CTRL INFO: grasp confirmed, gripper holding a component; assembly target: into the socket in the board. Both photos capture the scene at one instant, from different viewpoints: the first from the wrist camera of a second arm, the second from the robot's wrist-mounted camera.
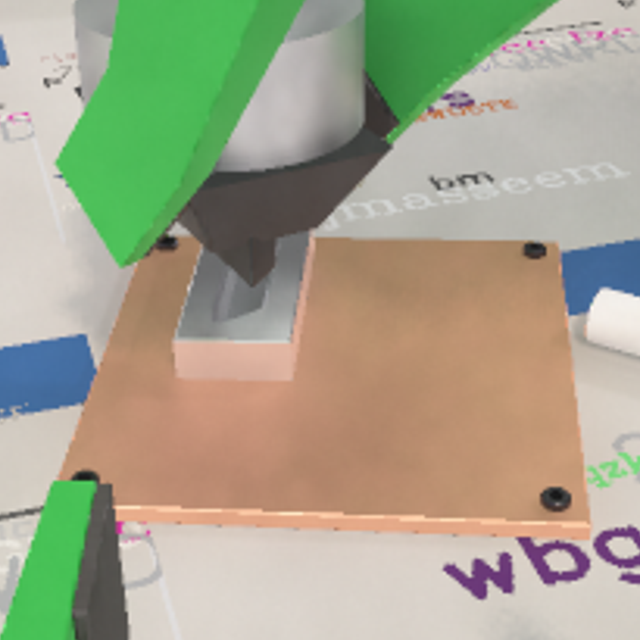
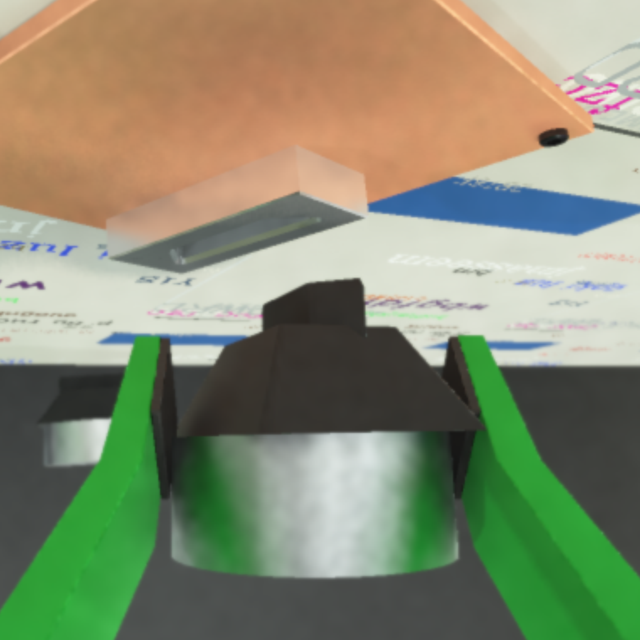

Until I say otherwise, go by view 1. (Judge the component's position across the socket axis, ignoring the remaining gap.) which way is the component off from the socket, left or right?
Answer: left
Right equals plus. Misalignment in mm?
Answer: -3.0 mm
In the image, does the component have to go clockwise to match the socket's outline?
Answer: Yes.
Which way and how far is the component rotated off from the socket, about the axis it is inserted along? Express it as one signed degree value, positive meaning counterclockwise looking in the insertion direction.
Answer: +32°
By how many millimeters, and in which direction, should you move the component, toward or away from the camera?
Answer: 15.2 mm away from the camera
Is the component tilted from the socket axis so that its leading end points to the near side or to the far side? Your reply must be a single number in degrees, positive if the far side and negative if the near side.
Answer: -4
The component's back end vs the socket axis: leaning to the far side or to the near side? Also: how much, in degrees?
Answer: far side, 4 degrees
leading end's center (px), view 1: (231, 246)
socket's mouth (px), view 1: (248, 272)
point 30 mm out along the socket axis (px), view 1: (239, 134)
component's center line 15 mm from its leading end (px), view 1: (226, 171)
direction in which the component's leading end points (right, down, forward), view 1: [0.03, 0.85, 0.52]
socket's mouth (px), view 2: (232, 239)
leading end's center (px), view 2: (302, 295)
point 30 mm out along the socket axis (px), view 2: (243, 388)
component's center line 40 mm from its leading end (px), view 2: (310, 518)
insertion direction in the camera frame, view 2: [-0.07, -0.97, 0.23]
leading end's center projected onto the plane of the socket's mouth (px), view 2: (295, 220)
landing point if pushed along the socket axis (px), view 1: (235, 312)
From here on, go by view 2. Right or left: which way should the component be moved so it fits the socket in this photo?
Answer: left
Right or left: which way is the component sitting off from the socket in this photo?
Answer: right
